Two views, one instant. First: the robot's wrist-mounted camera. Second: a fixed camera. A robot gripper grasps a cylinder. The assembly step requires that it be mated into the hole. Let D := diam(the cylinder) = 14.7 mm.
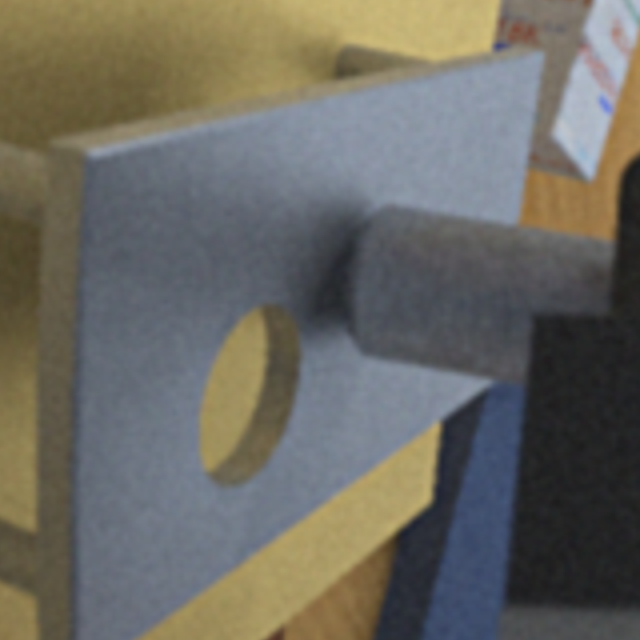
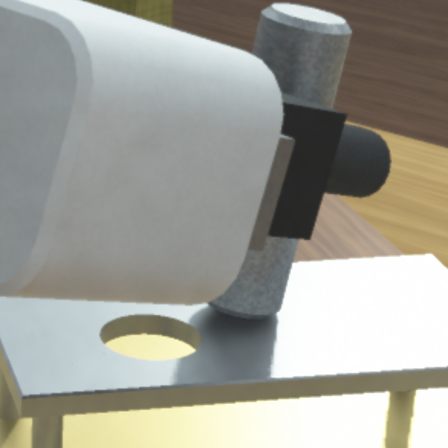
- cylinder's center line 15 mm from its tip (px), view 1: (517, 304)
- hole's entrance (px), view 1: (252, 396)
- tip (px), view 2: (237, 304)
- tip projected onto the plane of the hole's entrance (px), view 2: (236, 311)
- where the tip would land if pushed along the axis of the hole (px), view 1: (353, 274)
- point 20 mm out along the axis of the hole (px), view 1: (458, 462)
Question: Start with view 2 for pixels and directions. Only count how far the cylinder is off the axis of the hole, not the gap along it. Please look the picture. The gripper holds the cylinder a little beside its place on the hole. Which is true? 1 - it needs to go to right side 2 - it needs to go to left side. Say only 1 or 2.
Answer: 2
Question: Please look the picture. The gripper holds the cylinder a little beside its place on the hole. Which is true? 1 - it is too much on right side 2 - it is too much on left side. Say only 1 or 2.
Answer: 1
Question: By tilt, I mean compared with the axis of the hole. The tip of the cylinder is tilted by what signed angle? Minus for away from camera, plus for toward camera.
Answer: +5°
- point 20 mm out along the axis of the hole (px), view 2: (156, 224)
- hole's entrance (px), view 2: (150, 336)
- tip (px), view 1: (364, 278)
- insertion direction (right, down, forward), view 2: [0.00, 0.94, 0.34]
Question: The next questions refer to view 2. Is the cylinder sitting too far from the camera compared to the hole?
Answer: Yes
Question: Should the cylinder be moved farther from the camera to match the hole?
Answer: No
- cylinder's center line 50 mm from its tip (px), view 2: (306, 21)
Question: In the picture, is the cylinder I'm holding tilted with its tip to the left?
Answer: Yes
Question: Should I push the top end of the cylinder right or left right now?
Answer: Left
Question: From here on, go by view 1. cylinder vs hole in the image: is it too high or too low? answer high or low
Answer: high
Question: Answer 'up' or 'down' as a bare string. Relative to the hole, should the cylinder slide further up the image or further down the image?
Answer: down
